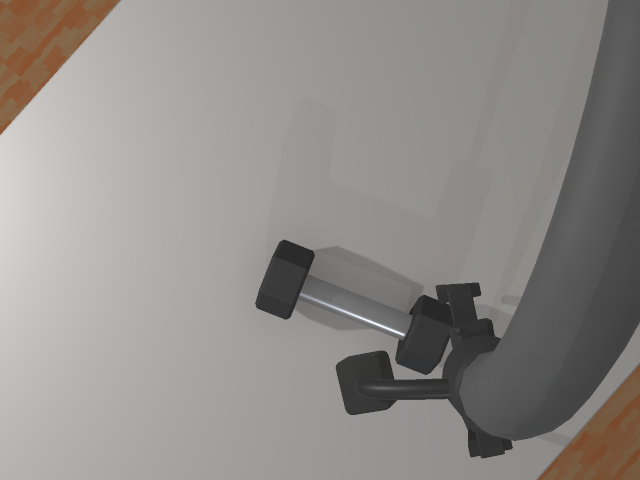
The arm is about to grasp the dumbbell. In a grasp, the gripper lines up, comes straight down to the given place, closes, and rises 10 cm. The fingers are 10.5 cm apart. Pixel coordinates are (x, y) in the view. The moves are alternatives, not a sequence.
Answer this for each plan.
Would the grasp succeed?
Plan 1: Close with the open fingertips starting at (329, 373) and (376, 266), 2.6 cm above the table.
Yes
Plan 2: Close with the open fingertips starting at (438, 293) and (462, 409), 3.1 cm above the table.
No
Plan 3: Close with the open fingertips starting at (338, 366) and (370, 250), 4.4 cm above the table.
No
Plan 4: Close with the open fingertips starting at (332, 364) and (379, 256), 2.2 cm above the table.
Yes
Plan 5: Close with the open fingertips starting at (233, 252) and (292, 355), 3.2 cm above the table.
No
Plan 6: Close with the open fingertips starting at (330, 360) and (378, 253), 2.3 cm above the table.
Yes
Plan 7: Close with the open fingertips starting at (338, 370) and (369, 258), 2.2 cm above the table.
Yes
